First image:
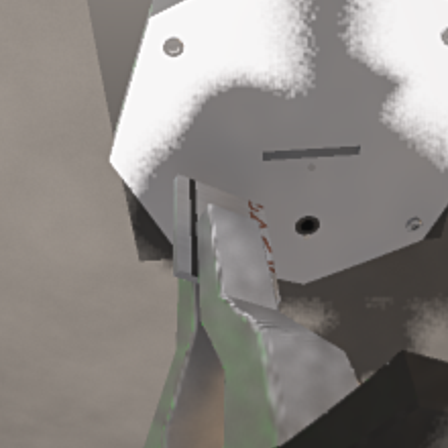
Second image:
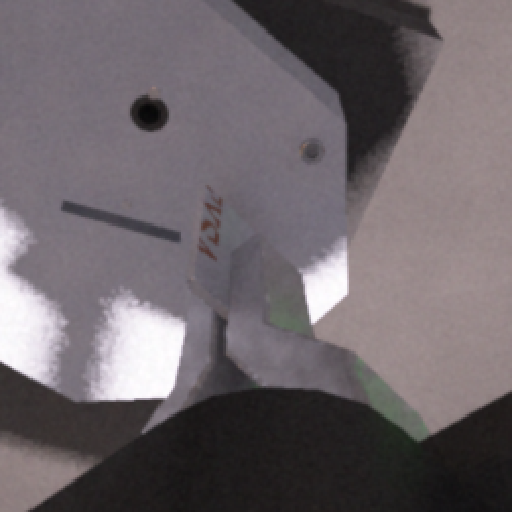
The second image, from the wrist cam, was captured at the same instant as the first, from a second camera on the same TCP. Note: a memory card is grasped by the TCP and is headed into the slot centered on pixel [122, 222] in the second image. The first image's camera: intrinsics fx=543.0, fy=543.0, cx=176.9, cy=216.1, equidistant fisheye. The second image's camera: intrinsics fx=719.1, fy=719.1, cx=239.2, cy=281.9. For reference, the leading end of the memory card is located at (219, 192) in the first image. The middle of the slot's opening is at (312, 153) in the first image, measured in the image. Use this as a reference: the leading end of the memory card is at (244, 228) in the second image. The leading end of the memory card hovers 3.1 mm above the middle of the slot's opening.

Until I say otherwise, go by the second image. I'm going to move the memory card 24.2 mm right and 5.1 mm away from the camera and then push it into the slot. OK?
Not yet. That move goes the wrong way. Roll the memory card 31 degrees counterclockwise, as seen from its back end. Shift the memory card 24.2 mm left and 5.1 mm away from the camera. Then push it straight in.
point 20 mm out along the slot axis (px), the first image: (328, 205)
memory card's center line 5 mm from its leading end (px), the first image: (221, 205)
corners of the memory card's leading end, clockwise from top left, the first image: (177, 173), (263, 205), (259, 211), (174, 179)
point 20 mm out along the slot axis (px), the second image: (105, 277)
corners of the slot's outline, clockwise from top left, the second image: (62, 199), (182, 232), (179, 243), (60, 211)
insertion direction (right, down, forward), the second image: [0.02, -0.56, 0.83]
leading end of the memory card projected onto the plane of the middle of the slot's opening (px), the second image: (244, 220)
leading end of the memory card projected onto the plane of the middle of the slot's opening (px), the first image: (219, 185)
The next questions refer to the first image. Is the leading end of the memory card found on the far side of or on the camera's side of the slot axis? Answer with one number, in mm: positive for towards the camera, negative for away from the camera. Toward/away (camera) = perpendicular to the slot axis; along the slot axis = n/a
-4.1
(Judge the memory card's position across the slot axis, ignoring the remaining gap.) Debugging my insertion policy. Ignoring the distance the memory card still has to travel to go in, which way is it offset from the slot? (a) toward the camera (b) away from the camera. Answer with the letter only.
b
